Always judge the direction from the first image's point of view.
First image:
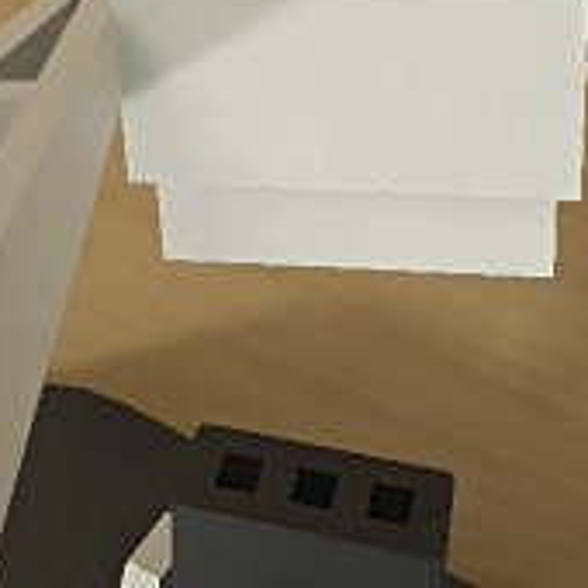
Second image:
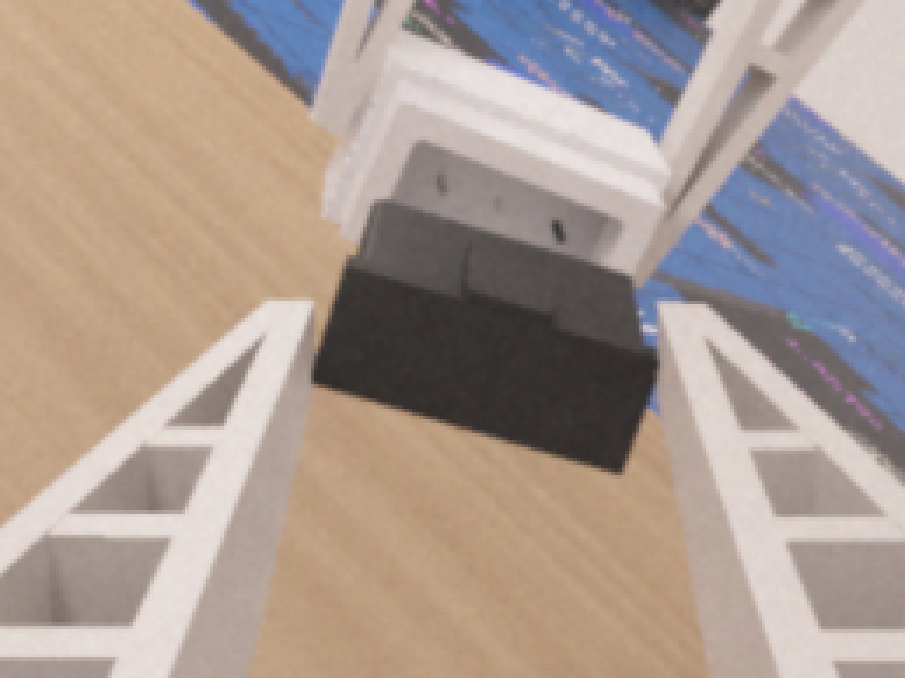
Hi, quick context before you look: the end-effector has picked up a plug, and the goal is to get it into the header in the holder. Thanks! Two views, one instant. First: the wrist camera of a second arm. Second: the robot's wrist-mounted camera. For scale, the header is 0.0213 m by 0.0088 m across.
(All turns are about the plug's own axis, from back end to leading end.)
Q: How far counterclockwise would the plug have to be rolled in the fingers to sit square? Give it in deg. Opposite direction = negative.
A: -17
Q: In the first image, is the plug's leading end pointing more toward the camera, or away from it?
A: Toward
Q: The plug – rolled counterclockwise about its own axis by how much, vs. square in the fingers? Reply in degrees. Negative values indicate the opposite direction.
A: 17
